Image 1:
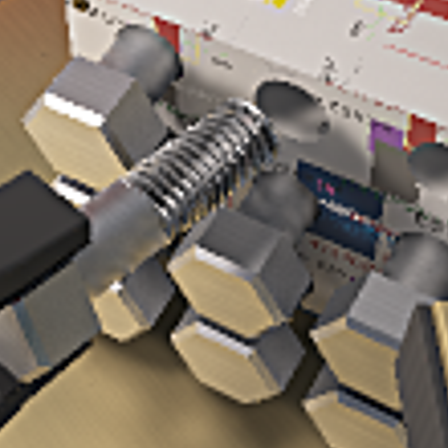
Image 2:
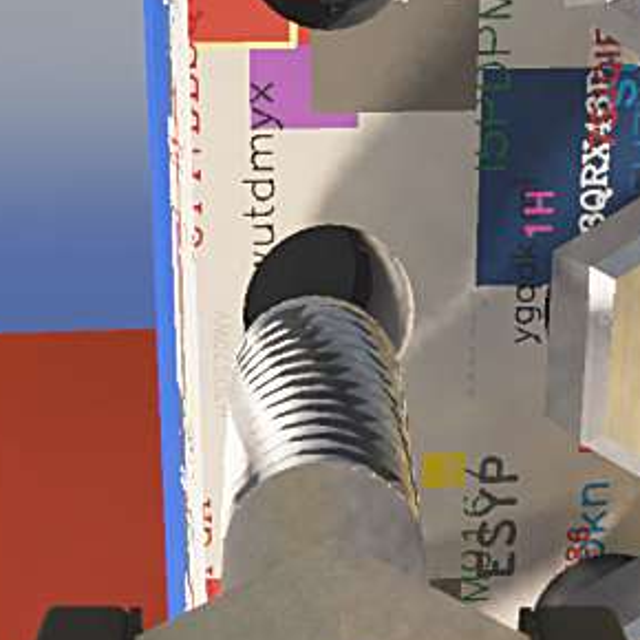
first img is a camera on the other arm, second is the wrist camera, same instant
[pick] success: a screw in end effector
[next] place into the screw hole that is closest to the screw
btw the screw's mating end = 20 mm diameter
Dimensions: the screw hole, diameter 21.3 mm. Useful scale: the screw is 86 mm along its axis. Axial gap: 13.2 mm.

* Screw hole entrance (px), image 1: (291, 110)
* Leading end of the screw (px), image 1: (251, 130)
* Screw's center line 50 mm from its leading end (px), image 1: (109, 235)
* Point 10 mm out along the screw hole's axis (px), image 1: (273, 137)
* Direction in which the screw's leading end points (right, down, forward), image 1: [0.74, -0.48, 0.47]
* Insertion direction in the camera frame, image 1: [0.54, -0.66, 0.52]
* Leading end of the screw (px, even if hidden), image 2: (314, 373)
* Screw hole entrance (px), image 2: (328, 314)
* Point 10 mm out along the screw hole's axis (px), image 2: (340, 326)
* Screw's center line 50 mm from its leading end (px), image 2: (324, 603)
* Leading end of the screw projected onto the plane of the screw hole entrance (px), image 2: (301, 355)
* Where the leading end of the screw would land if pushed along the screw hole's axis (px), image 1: (274, 95)
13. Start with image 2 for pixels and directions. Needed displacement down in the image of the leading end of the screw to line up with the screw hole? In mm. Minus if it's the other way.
-4.9
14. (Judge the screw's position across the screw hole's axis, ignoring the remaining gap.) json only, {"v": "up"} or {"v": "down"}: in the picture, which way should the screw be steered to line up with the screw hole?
{"v": "up"}
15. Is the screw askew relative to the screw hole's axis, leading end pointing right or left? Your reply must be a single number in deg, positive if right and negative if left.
6
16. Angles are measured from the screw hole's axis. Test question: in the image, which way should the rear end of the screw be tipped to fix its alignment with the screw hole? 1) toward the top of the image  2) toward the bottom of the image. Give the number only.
1
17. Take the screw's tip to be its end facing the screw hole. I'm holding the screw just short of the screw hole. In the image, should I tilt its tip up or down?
Down
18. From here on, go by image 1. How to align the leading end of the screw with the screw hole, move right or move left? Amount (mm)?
Right, 5.7 mm
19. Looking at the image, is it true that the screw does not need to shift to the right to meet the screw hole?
No
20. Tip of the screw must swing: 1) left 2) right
1
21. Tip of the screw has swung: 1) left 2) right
2
